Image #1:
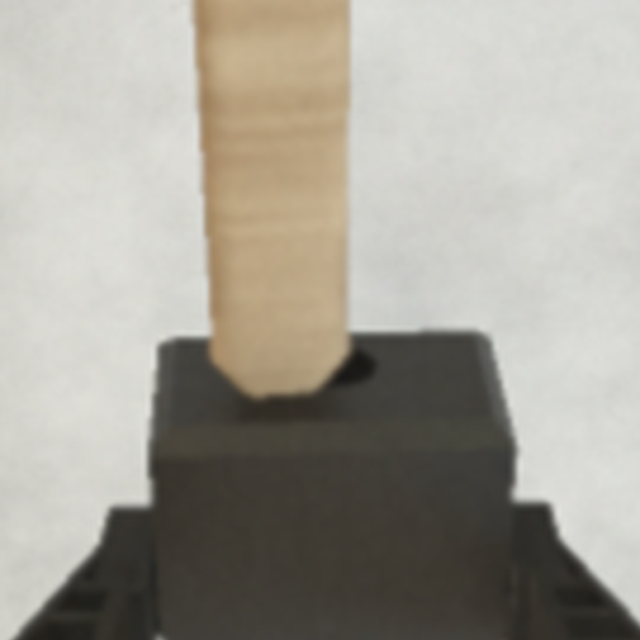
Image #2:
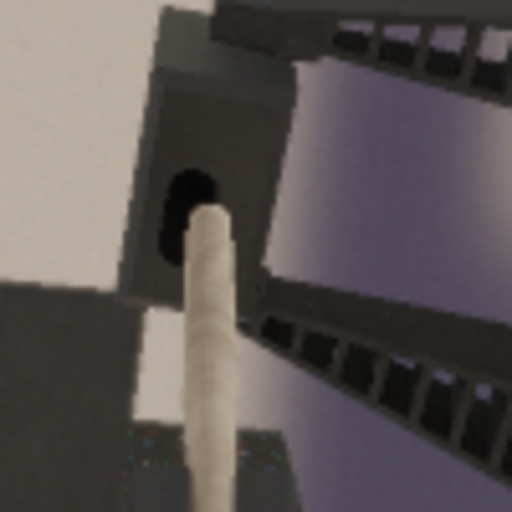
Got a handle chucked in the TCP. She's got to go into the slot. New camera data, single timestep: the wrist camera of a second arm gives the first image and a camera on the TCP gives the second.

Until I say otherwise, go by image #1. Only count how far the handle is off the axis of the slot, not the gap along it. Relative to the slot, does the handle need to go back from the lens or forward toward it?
Back from the lens, 3 mm.

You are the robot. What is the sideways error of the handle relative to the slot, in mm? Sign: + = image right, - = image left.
-2 mm

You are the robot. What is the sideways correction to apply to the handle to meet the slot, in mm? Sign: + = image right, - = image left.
+2 mm

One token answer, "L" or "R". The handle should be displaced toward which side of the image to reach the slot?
R

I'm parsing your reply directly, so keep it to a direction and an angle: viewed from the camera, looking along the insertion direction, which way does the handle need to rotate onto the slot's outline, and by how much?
clockwise 5°
